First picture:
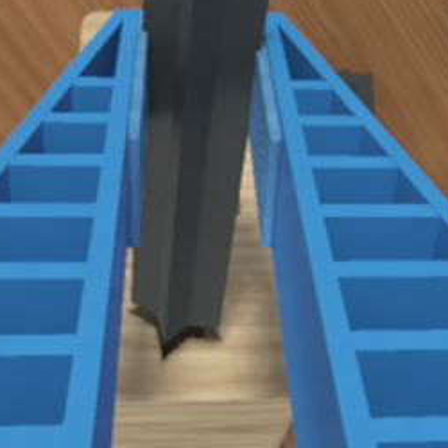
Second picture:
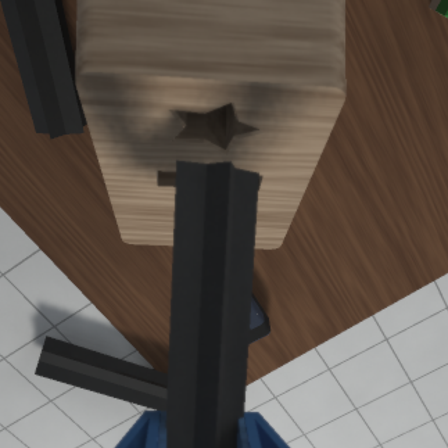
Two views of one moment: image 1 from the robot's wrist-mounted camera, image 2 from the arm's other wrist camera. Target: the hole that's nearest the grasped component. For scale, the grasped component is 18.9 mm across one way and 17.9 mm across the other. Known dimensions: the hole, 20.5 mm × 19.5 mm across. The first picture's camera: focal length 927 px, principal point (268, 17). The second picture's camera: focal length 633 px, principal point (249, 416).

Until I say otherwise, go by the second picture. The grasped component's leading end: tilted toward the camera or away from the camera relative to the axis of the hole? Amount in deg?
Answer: toward, 14°
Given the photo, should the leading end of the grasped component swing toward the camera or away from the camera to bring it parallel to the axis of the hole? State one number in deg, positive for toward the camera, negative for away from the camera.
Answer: -14
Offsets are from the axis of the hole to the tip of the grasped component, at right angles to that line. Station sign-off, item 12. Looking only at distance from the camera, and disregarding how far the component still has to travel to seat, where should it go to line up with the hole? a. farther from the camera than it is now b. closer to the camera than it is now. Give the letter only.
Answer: a
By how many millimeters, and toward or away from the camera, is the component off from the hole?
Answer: 1.7 mm toward the camera.
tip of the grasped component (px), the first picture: (179, 302)
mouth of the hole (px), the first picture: (179, 310)
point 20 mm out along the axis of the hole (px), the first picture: (181, 276)
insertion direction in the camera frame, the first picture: [-0.10, 0.58, 0.81]
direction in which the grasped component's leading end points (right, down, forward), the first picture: [-0.12, 0.77, 0.63]
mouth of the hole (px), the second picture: (213, 129)
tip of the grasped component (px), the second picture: (214, 169)
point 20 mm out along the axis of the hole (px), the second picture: (212, 217)
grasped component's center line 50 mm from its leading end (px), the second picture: (202, 396)
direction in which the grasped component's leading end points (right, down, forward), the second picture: [0.06, -0.98, -0.18]
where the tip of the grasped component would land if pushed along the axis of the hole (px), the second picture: (214, 125)
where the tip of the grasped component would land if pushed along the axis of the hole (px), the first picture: (178, 318)
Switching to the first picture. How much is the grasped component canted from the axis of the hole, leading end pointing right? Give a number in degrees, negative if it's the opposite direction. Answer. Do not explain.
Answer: -1
